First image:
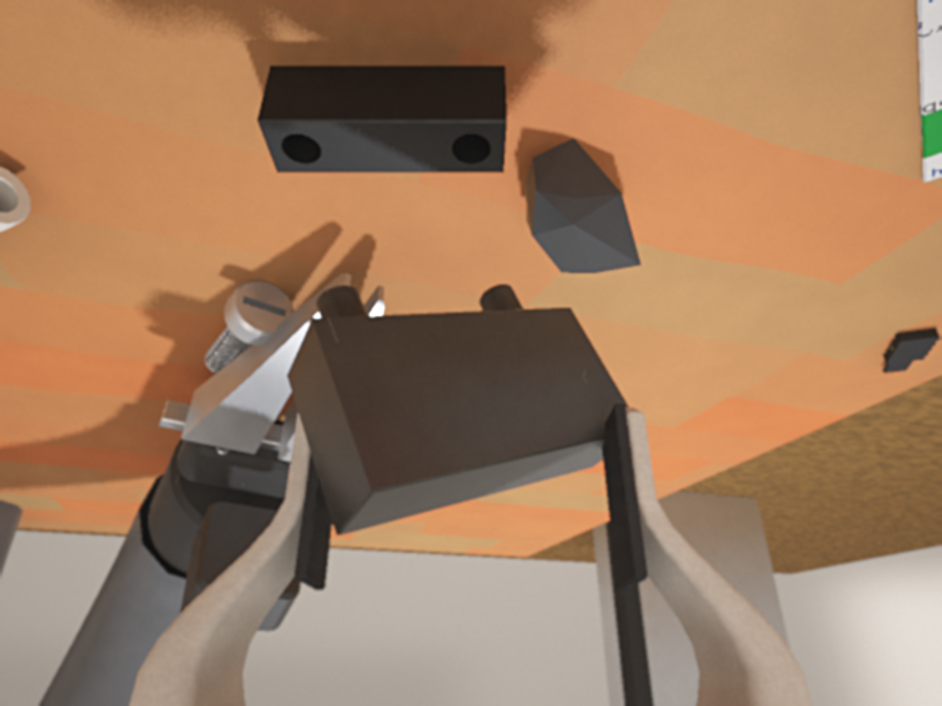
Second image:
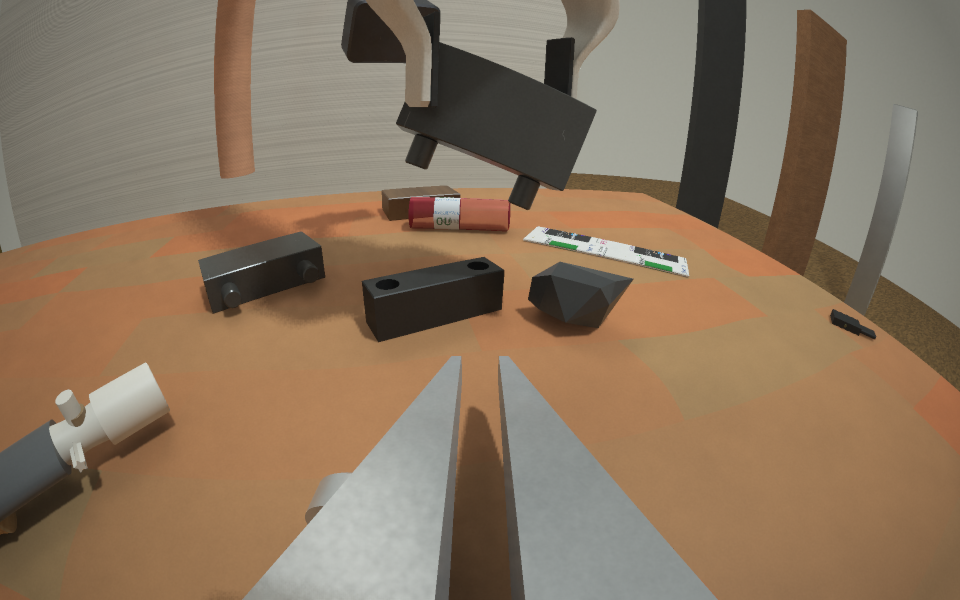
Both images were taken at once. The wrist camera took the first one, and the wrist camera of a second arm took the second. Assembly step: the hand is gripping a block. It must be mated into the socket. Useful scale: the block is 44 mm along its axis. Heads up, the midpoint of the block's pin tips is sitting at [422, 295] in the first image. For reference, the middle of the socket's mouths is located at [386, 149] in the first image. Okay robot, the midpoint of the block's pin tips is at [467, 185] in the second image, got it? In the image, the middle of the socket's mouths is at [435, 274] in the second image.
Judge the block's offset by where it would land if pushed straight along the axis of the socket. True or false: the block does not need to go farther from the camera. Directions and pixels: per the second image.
False
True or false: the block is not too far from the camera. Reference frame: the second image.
True
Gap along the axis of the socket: 36 mm
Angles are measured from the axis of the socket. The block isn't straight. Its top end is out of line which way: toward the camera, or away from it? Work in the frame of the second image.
away
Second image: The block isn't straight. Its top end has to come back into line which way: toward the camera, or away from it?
toward
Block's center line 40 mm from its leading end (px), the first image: [497, 458]
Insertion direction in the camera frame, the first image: [0.00, -0.88, 0.47]
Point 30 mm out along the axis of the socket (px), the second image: [434, 200]
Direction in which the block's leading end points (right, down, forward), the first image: [-0.39, -0.81, 0.43]
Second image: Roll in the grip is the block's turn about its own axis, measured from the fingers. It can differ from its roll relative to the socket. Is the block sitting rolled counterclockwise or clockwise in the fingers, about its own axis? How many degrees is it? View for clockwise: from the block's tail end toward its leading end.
Clockwise, 29°
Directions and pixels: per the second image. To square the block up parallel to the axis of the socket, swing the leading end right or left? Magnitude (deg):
Right, 20°
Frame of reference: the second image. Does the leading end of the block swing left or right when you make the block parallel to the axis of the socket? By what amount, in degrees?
Right, 20°
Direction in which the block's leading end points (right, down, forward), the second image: [-0.37, 0.89, 0.25]
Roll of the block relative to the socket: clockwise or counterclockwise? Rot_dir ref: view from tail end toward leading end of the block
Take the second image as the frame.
Clockwise
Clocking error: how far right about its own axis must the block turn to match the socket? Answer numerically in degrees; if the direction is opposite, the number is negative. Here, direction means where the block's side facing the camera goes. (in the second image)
29
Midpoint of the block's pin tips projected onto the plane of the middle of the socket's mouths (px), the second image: [464, 277]
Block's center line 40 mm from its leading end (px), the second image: [509, 87]
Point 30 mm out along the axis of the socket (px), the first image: [377, 250]
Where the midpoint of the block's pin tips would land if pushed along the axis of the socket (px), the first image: [428, 172]
